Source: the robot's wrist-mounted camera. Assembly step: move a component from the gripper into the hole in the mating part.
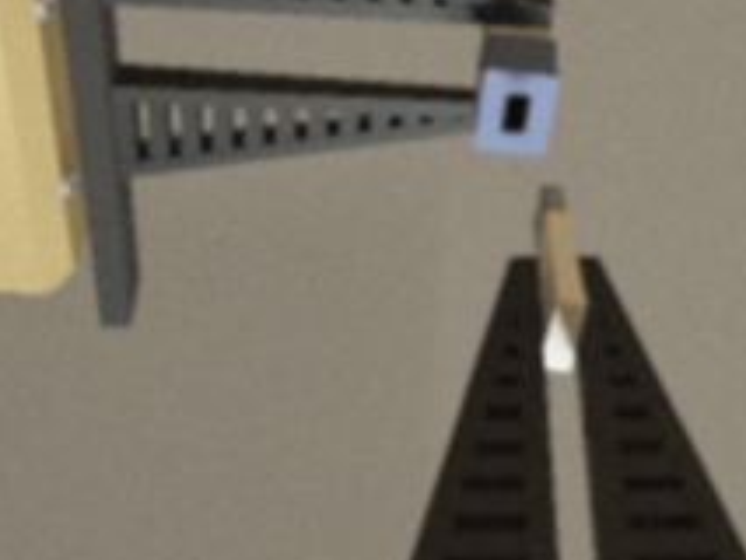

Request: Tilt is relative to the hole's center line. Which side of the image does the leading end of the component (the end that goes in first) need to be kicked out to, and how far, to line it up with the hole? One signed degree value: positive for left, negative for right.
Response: -2°
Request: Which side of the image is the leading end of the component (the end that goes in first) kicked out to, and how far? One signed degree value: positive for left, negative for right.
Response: 2°
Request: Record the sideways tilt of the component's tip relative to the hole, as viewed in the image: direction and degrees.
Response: Left, 2°
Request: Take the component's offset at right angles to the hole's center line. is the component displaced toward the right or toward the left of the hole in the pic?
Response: toward the right
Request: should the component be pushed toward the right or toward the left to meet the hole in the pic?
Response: toward the left
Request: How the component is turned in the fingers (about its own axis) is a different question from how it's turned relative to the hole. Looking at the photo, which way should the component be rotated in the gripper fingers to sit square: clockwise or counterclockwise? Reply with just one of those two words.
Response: counterclockwise
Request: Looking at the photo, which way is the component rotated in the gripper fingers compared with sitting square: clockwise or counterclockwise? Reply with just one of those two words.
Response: clockwise
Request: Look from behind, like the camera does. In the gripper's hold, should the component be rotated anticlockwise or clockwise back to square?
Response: It should be rotated anticlockwise by 10 degrees.
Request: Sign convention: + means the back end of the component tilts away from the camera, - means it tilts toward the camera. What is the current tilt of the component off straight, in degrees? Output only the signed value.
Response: -10
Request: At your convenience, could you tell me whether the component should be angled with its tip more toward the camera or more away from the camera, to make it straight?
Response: Toward
